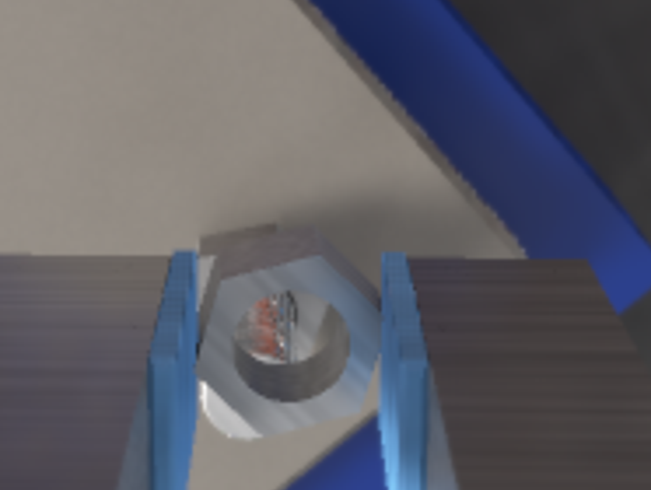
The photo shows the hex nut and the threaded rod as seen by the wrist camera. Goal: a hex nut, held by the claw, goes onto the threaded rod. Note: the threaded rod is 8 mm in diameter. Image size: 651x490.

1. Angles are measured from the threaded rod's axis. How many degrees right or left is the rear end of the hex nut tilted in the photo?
4° right.
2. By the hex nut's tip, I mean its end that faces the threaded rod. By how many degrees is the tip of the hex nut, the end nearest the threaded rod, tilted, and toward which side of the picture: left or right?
4° to the left
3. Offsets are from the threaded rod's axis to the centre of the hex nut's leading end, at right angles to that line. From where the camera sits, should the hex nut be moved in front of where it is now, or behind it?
behind
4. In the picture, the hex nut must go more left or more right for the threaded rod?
More left
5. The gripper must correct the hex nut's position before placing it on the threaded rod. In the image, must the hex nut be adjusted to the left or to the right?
To the left
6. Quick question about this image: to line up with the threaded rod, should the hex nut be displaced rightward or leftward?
It should be displaced leftward.
